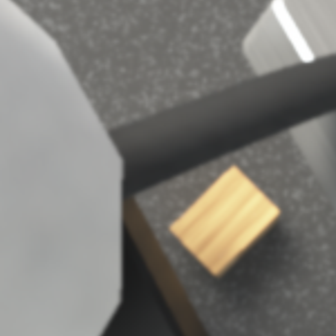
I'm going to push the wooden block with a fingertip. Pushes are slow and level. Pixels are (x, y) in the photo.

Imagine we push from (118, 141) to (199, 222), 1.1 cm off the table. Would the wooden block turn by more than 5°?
Yes
